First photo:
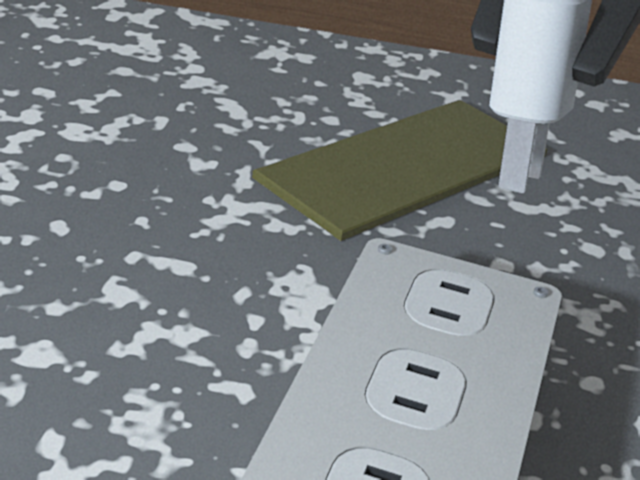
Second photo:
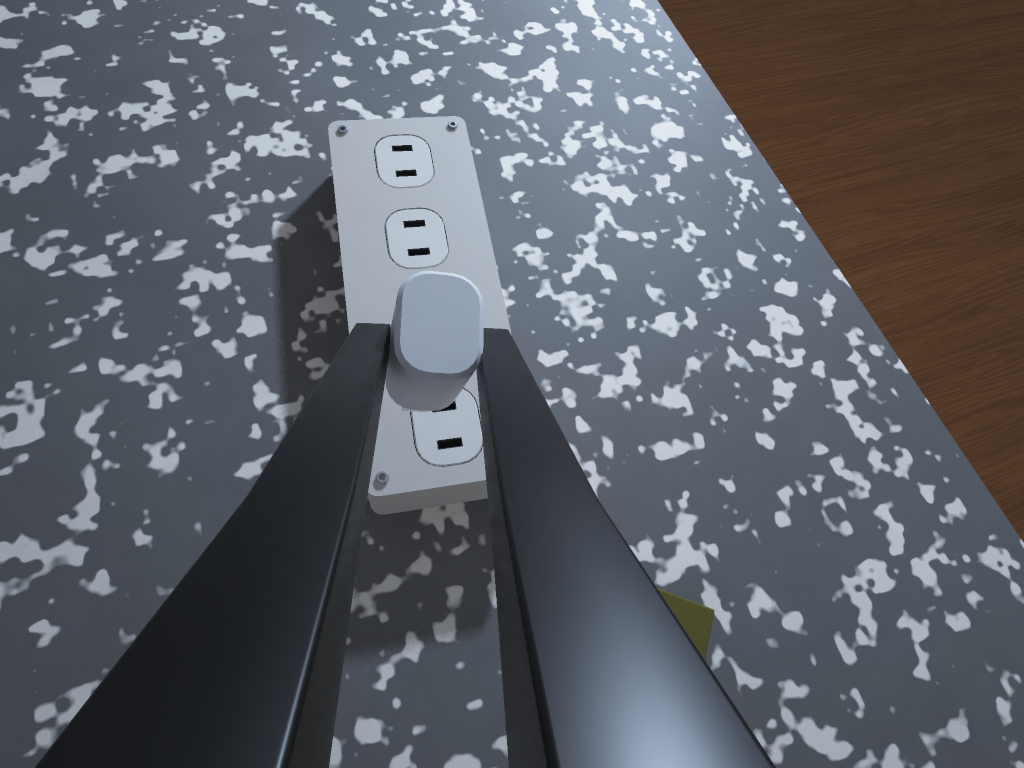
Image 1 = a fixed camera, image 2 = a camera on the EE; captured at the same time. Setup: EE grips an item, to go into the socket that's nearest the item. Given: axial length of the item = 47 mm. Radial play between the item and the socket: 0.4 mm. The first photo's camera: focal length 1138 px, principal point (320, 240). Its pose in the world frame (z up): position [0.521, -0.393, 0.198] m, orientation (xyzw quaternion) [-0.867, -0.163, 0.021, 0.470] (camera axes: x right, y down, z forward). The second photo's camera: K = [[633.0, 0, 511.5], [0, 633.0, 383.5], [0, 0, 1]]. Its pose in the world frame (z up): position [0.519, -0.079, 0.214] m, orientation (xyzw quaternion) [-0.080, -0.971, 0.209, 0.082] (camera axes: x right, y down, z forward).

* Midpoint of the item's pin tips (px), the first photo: (519, 182)
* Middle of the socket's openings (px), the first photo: (449, 300)
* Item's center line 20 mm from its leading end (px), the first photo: (532, 103)
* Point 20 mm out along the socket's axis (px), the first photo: (464, 237)
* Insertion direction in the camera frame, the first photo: [-0.12, 0.82, 0.56]
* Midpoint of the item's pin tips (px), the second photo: (415, 385)
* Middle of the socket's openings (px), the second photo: (446, 424)
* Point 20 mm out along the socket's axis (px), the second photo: (449, 400)
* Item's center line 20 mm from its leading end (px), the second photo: (424, 363)
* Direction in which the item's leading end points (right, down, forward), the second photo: [-0.25, 0.26, 0.93]
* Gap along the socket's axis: 38 mm
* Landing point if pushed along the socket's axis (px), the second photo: (416, 435)
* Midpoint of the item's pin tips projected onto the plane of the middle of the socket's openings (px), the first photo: (488, 306)
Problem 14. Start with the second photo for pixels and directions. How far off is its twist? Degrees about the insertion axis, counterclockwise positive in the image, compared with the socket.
-10
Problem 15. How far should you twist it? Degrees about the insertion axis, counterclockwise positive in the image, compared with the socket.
+10
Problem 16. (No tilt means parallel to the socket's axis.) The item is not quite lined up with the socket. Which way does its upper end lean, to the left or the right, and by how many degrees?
To the right, 7°
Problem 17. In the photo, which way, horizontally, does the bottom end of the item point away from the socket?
Left
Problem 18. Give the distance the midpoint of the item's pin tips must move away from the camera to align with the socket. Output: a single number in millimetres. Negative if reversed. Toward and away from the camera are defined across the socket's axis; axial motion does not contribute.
4
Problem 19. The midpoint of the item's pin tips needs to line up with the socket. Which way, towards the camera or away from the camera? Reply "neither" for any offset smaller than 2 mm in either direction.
Away
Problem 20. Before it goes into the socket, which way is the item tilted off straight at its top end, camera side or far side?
Camera side
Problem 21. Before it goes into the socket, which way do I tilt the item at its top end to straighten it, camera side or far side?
Far side
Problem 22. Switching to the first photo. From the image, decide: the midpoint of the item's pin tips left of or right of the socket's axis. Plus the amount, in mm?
10 mm right
